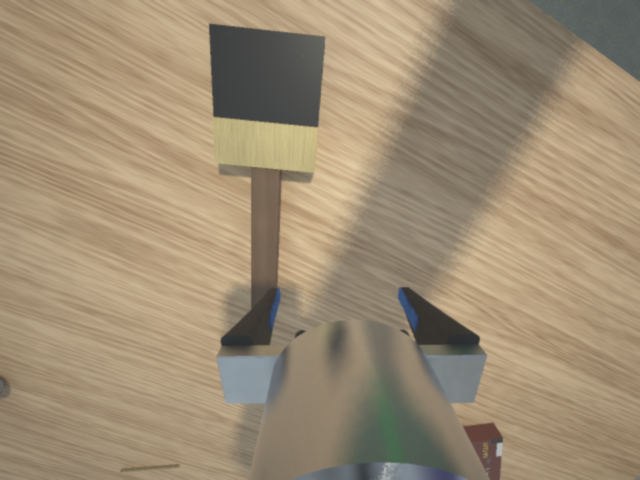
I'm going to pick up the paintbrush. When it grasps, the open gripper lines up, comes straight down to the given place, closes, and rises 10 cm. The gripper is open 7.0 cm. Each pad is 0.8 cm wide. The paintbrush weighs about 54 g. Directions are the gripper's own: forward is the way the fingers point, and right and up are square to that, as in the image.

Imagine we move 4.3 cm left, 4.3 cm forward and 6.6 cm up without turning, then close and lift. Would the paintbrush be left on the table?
No
